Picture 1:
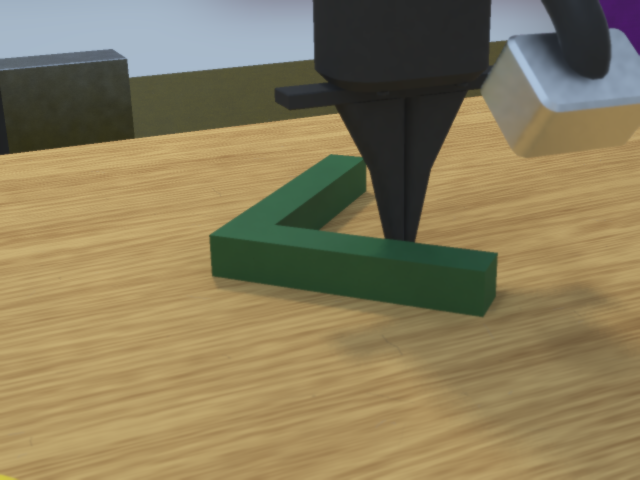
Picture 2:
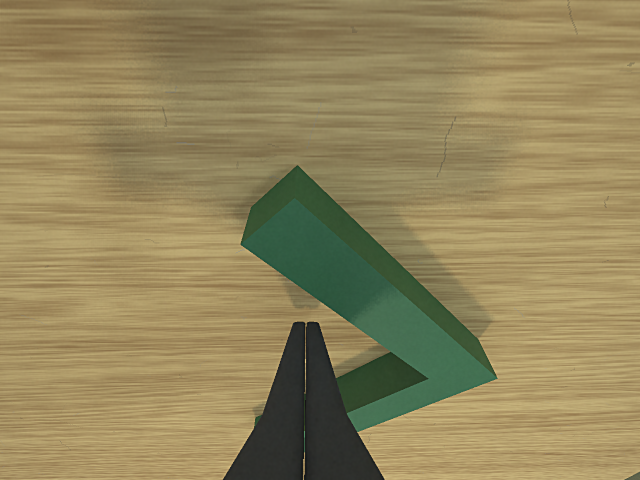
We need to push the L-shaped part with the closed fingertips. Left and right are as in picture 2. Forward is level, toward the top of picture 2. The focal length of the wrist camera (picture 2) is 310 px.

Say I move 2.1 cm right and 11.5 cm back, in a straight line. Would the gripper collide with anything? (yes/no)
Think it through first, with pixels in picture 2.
Path of the gripper's tip: (305, 329) to (345, 444)
Height above the table: 0.9 cm to 0.9 cm
After 4.8 cm, a finger hits the L-shaped part at (339, 416).
Answer: yes

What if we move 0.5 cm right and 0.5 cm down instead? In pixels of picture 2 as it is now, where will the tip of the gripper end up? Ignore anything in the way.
(319, 317)

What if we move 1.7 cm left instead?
(262, 329)
